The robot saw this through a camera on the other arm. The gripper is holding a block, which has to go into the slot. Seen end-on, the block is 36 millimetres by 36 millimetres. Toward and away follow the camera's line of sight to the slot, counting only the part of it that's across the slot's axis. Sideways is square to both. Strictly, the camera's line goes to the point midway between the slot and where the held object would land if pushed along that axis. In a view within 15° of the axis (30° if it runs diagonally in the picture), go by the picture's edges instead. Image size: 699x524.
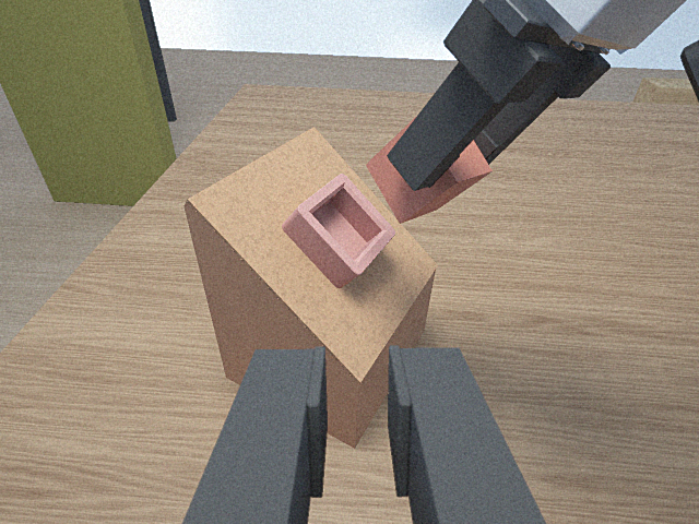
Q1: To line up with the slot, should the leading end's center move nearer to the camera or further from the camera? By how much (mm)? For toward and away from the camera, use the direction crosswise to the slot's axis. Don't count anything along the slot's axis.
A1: 0 mm

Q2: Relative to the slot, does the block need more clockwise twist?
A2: No.

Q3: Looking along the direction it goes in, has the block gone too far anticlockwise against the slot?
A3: No

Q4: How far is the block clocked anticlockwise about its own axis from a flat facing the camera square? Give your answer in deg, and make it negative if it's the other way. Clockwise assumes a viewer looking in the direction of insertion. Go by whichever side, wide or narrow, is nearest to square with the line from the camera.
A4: -14
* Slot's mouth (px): (350, 221)
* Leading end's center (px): (402, 188)
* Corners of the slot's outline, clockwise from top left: (312, 212), (345, 185), (384, 229), (356, 259)
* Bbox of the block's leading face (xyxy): [365, 156, 436, 224]
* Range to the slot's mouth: 26.9 cm
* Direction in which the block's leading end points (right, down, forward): [-0.57, 0.40, 0.72]
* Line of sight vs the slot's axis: 48°
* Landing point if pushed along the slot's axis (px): (356, 227)
